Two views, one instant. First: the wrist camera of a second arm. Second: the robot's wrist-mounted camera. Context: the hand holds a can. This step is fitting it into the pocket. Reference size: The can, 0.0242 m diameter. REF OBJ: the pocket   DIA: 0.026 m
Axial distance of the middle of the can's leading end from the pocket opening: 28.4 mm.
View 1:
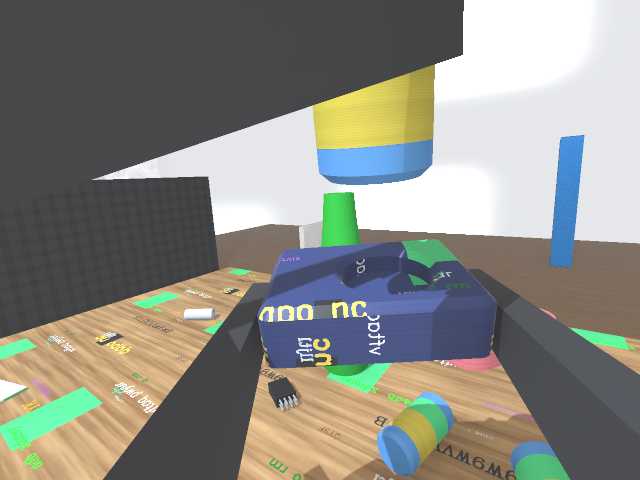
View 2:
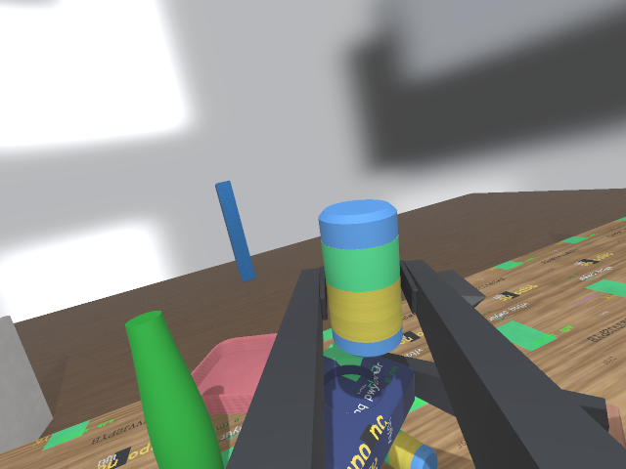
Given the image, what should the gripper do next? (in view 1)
Move the can 2.5 mm to the right and 12.7 mm further from the camera. Then push it straight in.
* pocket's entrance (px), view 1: (386, 268)
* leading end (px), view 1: (374, 176)
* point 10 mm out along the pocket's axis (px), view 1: (385, 235)
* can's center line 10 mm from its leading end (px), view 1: (372, 128)
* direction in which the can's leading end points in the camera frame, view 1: [0.09, 0.94, 0.33]
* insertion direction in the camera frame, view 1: [0.08, 0.94, 0.34]
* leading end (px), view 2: (367, 338)
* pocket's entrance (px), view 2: (349, 382)
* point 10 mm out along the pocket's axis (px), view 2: (347, 362)
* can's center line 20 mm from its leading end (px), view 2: (363, 287)
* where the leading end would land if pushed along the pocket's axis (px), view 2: (371, 402)
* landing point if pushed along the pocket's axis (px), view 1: (377, 290)
